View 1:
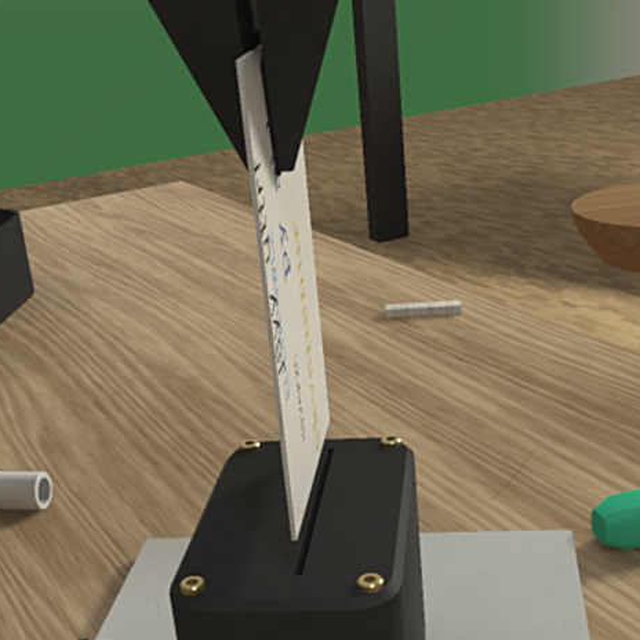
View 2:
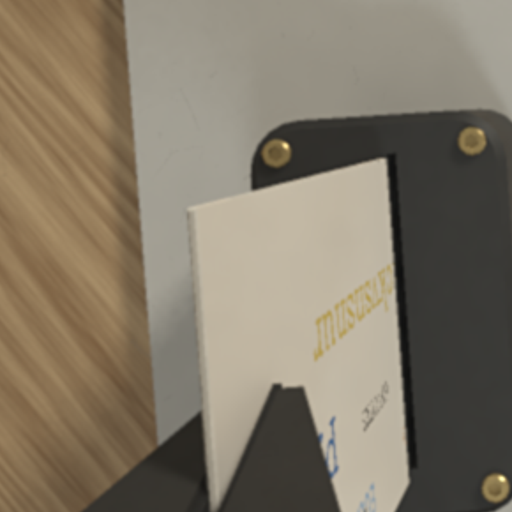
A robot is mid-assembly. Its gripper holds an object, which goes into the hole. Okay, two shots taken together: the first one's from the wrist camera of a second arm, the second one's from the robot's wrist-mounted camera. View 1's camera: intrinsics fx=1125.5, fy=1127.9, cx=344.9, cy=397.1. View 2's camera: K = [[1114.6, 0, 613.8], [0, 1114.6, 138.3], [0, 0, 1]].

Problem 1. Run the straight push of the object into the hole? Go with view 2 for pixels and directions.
Yes. It's lined up and straight, so guide it straight in.
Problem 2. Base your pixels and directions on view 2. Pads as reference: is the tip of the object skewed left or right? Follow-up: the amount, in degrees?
1° right
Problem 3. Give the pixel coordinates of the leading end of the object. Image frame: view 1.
(312, 474)
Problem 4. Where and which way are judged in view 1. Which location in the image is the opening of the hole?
(316, 505)
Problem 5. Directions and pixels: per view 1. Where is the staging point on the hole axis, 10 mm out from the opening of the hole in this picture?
(311, 462)
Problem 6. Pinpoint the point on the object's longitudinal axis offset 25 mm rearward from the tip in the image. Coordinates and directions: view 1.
(300, 361)
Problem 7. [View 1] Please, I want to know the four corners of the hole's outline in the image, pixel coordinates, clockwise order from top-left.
(327, 449), (333, 449), (302, 572), (294, 573)
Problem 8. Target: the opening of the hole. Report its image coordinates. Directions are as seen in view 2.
(402, 311)
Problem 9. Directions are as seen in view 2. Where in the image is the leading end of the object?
(394, 321)
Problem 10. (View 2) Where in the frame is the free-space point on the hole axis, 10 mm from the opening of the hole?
(391, 323)
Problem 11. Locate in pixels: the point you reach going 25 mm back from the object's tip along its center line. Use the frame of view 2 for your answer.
(362, 356)
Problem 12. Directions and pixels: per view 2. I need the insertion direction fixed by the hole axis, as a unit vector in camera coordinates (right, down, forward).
[-0.01, -0.03, 1.00]
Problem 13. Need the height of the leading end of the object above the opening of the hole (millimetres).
7.3
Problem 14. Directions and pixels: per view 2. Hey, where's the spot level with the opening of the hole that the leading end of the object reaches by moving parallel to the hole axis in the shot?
(402, 313)
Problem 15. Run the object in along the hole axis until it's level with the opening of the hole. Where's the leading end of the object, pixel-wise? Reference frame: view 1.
(316, 505)
